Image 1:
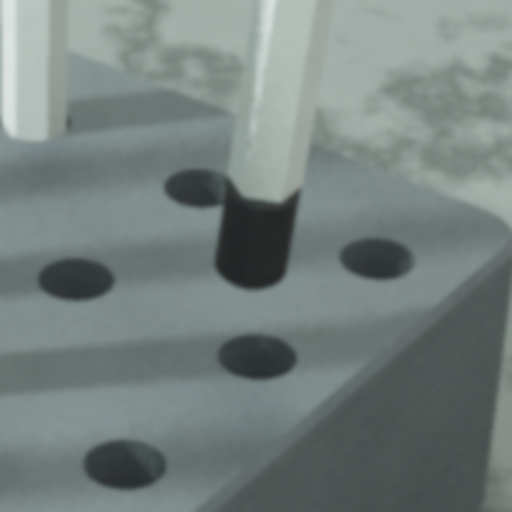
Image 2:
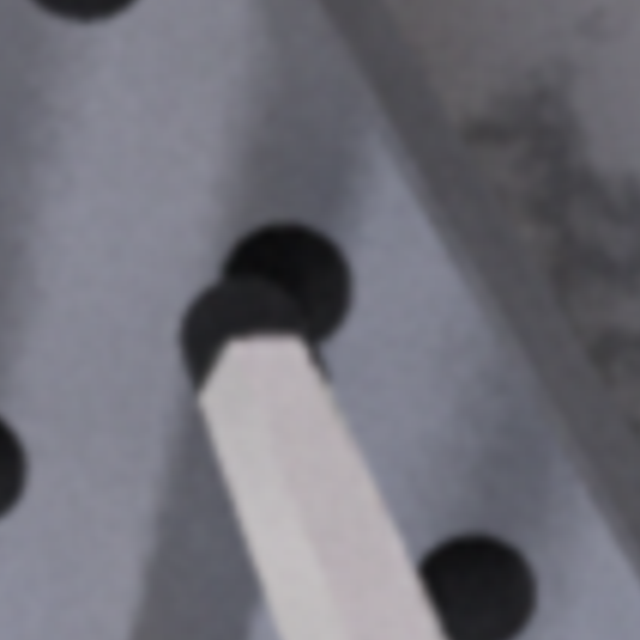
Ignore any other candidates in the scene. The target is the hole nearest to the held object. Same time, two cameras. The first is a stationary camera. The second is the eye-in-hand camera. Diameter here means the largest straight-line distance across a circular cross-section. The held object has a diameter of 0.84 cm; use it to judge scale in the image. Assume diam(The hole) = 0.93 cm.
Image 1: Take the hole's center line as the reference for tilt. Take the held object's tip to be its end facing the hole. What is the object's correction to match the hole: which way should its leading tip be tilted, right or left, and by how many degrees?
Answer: Right, 5 degrees

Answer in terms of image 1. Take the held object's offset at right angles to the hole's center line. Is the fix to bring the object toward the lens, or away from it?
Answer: Toward the lens, 2.4 mm.

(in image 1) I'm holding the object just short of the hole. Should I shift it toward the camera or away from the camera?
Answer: I should shift it toward the camera.

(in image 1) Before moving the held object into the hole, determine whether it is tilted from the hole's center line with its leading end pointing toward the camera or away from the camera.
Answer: away

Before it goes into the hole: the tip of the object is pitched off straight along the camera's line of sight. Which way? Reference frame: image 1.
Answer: Away from the lens

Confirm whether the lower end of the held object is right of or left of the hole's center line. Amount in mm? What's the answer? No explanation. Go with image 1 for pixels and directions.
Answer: left, 1.5 mm

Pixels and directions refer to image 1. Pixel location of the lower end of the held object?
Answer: [249, 272]

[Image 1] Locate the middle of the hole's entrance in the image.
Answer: [257, 356]

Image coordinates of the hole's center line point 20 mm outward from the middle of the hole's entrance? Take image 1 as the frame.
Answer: [266, 210]

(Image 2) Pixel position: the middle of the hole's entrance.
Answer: [286, 287]

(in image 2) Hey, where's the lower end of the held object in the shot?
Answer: [241, 333]

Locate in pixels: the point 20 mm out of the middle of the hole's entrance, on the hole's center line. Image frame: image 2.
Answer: [282, 378]

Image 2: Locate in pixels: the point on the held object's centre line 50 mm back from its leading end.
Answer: [347, 599]

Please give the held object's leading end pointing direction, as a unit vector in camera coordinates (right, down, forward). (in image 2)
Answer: [-0.27, -0.37, 0.89]

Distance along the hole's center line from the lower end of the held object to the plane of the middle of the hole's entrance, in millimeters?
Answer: 10.0 mm

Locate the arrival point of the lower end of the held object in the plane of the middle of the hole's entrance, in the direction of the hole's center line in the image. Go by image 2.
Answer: [244, 290]

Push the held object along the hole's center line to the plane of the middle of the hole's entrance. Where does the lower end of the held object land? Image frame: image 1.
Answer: [244, 344]

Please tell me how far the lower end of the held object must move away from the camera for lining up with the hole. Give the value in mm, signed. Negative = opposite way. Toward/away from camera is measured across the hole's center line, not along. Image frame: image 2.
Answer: -0.4

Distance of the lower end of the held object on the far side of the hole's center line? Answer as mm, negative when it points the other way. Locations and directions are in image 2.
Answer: 0.4
